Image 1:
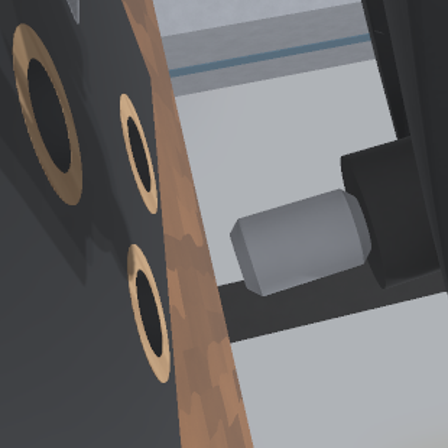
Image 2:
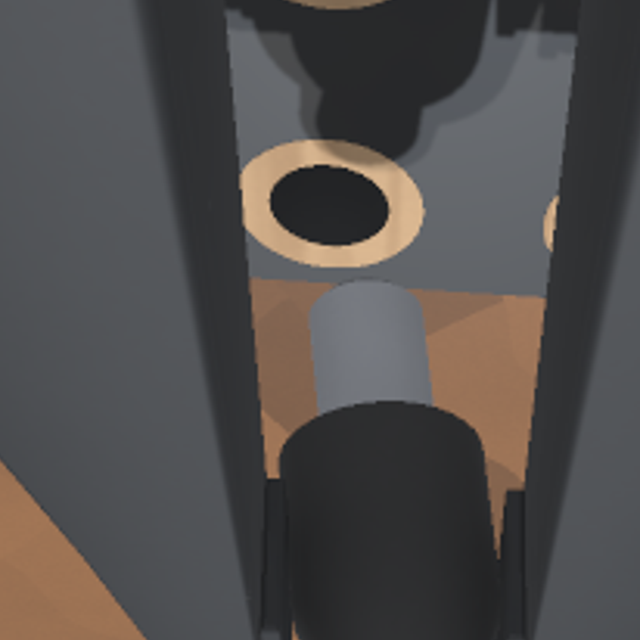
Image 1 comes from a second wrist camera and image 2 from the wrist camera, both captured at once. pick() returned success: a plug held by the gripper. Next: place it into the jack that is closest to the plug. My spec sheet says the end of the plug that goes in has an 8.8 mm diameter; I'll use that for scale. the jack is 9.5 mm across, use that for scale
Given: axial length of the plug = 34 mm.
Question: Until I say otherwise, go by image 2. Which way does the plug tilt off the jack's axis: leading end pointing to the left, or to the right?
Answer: Left
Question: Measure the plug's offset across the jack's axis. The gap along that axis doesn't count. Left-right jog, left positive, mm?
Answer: 2.9 mm
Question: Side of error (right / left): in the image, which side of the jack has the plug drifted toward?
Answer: Right
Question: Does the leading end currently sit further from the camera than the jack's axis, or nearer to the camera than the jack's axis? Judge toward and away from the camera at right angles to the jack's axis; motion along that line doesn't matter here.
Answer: Nearer
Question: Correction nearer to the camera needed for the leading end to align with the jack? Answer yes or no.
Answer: No
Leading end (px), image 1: [238, 261]
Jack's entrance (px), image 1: [149, 313]
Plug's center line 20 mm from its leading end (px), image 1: [413, 207]
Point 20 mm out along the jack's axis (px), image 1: [337, 269]
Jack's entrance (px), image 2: [329, 206]
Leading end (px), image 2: [364, 302]
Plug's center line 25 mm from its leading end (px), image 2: [395, 590]
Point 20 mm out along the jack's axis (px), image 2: [323, 425]
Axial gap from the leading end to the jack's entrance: 9.9 mm
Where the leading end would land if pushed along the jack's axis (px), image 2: [366, 195]
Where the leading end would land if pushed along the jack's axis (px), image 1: [143, 282]
